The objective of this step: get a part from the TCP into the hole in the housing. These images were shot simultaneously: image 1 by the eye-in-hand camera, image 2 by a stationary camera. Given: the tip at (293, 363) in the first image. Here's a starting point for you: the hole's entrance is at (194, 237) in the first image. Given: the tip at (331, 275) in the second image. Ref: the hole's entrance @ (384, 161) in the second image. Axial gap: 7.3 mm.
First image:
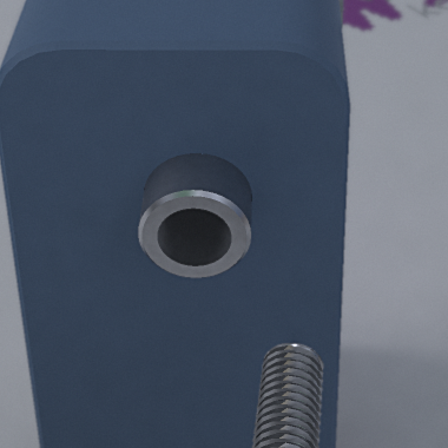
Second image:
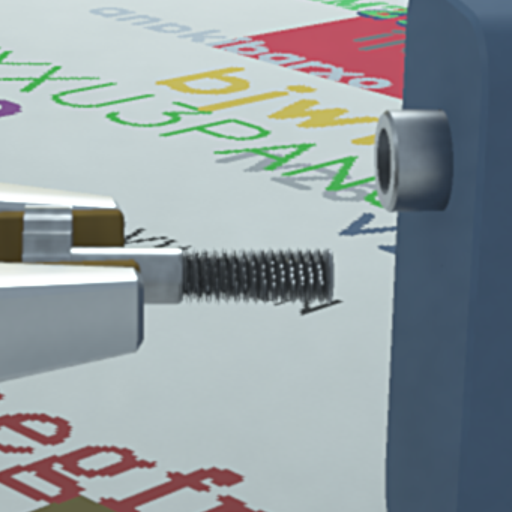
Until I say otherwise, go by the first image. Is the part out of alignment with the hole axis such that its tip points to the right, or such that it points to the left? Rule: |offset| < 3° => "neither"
right
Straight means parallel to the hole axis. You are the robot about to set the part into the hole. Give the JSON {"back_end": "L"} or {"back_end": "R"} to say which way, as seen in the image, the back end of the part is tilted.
{"back_end": "L"}
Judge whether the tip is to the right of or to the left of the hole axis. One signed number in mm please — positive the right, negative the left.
9.9
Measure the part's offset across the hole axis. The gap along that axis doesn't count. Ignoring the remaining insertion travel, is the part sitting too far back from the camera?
Yes.
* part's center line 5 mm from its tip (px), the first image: (289, 403)
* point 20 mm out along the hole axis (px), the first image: (181, 396)
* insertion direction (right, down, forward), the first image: [0.00, -0.50, 0.87]
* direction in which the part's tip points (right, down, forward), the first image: [0.09, -0.49, 0.87]
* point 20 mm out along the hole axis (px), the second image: (197, 164)
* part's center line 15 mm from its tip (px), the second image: (184, 276)
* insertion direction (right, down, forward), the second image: [0.95, -0.03, 0.30]
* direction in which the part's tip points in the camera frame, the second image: [0.98, 0.01, 0.22]
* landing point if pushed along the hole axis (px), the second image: (399, 273)
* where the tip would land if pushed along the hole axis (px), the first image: (291, 310)
